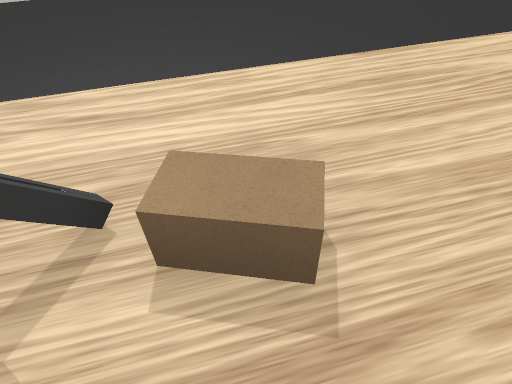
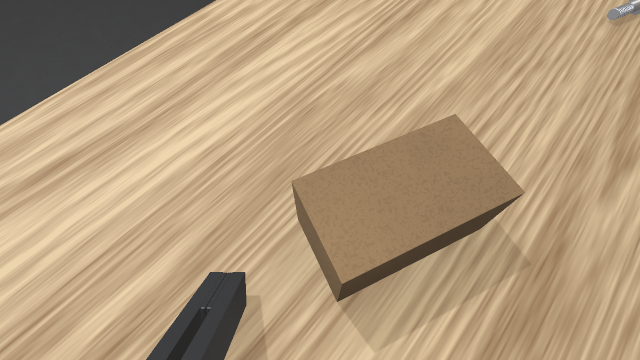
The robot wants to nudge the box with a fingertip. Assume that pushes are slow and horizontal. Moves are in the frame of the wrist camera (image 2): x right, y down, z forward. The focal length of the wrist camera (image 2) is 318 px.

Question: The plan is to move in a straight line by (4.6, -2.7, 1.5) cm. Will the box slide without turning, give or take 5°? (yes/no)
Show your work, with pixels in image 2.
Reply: The push goes from (228, 288) to (337, 220).
In image 2, it goes mostly right.
The center of mass is at (396, 207). Projected to the push's height, it's at (391, 216).
The push's line passes above the center of mass.
Pushing right, above the center of mass, turns it clockwise.
Answer: no

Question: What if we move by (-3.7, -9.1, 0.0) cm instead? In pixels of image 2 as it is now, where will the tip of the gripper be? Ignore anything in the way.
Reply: (140, 71)

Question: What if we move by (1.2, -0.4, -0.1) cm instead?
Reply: (256, 279)
